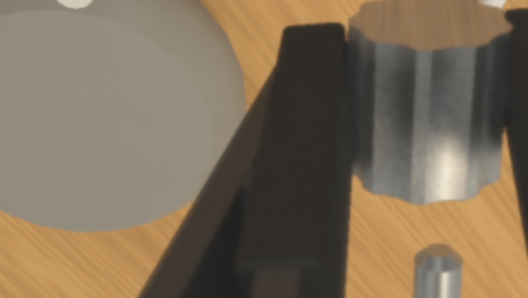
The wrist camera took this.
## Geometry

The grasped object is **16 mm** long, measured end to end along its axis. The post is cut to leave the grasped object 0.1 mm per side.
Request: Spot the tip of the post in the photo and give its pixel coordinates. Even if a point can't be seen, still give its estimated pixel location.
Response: (439, 250)
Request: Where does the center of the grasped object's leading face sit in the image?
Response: (422, 169)
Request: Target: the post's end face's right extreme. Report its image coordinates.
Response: (452, 251)
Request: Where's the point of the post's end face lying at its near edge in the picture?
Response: (438, 257)
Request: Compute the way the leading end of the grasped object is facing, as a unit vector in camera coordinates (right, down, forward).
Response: [0.02, 0.88, 0.47]
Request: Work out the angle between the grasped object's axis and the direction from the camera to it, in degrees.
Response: 63 deg
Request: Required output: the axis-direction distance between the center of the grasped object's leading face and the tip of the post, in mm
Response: 10.6 mm
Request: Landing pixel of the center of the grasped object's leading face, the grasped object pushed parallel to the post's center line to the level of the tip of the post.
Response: (418, 259)
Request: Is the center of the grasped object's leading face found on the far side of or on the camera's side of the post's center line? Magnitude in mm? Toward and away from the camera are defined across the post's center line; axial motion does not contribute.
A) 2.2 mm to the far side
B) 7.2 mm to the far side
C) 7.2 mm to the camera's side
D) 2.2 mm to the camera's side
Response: D
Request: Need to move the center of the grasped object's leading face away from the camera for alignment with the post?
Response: yes
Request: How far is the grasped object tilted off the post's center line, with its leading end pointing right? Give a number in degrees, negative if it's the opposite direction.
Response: 0
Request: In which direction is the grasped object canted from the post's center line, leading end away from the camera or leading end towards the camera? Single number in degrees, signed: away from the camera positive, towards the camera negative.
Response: 0
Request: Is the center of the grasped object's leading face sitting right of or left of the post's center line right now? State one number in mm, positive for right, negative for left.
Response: -2.1
